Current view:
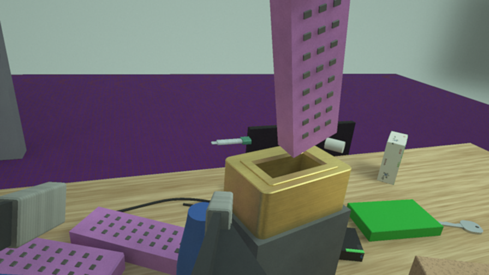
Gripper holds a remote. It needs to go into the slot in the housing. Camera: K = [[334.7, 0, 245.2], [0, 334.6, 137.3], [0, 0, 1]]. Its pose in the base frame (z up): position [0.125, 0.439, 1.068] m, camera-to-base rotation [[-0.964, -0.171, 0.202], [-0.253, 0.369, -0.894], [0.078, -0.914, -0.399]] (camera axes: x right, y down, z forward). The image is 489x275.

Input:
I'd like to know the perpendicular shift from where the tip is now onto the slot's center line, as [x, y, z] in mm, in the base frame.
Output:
[9.4, 17.5, 0.0]
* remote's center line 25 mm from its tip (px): [308, 113]
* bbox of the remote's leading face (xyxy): [281, 124, 333, 157]
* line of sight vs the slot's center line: 63°
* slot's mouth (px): [289, 162]
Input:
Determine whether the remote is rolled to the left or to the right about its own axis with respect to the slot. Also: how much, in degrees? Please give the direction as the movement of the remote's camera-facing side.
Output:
1° right
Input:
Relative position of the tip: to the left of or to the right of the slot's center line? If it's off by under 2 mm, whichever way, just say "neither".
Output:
right
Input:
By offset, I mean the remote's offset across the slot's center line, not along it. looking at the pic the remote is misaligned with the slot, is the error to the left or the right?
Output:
to the right
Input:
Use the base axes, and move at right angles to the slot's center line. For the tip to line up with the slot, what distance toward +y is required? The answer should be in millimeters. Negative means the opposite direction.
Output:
17.5
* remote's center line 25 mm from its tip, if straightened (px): [312, 107]
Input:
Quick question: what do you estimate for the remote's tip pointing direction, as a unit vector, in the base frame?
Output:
[-0.09, -0.36, -0.93]
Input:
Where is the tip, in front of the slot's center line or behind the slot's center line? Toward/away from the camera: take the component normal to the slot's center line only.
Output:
behind
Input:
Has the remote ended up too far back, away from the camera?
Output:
Yes
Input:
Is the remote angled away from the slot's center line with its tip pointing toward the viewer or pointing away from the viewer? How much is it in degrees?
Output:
21° away
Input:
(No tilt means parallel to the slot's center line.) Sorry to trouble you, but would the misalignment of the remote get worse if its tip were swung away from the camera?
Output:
Yes
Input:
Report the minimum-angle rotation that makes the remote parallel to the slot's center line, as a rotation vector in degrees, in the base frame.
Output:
[21, -5, 0]
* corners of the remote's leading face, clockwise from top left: [281, 146], [320, 124], [333, 133], [293, 157]
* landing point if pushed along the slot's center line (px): [305, 154]
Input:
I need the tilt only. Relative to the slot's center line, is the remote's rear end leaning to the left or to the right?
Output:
left
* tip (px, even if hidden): [307, 139]
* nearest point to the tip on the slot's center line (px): [291, 147]
